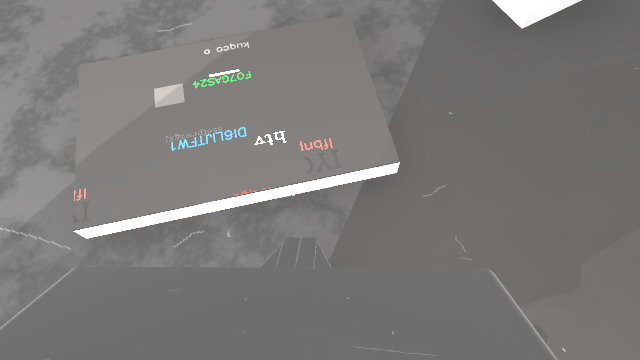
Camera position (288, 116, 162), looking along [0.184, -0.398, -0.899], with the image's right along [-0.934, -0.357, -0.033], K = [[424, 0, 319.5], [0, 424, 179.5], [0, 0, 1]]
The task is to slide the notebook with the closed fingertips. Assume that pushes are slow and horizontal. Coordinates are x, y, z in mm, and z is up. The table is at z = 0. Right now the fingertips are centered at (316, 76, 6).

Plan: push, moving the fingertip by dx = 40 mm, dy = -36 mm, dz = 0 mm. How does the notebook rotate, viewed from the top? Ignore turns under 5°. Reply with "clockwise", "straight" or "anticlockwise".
straight

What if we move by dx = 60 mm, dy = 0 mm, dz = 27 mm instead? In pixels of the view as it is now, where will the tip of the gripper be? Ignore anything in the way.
(135, 169)
